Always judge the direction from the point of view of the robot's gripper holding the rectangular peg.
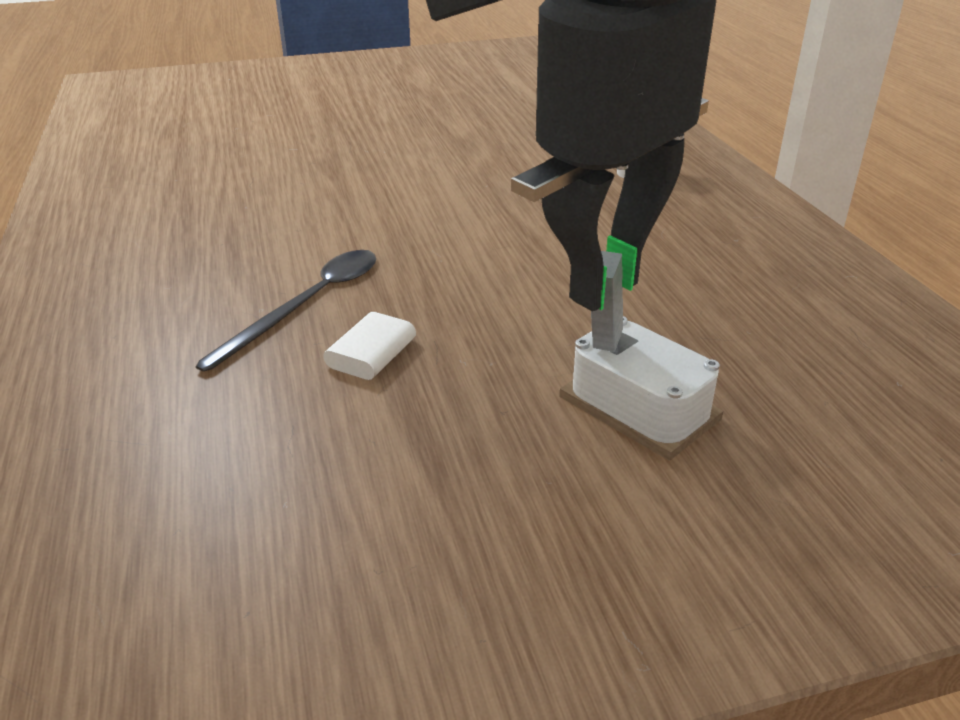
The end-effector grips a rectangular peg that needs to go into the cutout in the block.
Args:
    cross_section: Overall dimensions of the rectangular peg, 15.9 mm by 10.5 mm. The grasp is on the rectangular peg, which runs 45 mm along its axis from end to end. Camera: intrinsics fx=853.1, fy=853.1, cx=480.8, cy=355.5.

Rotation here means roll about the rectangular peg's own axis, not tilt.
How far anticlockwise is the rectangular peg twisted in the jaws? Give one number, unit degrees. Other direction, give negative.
25
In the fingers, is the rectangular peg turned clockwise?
No
